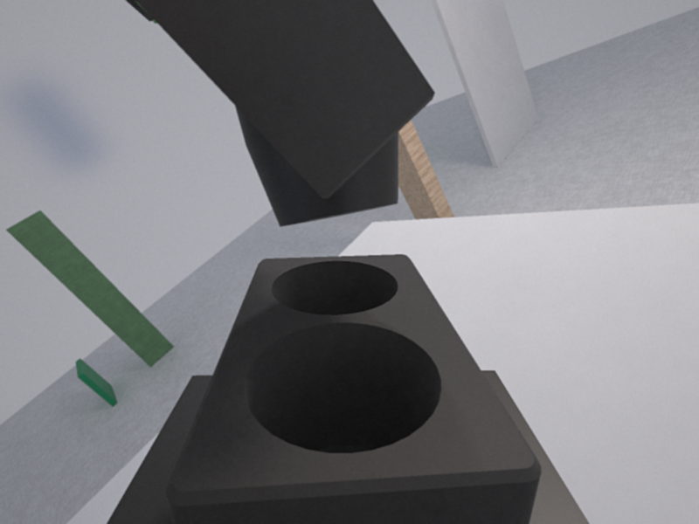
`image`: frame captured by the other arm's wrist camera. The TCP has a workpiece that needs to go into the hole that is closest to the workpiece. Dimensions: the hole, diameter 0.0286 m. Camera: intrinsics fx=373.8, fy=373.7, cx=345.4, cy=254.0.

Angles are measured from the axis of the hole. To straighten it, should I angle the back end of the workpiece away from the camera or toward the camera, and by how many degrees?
Toward the camera, 15 degrees

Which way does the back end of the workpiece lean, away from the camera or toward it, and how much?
Away from the camera, 15 degrees.

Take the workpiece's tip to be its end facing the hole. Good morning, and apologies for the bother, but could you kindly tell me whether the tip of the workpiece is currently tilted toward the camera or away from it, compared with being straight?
Toward

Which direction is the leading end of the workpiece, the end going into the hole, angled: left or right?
right

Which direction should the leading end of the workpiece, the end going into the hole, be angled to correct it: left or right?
left

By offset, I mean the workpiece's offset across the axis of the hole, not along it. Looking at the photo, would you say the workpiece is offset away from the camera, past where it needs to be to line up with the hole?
No

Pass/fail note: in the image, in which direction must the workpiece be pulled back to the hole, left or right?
Left

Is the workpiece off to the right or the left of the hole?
It's off to the right.
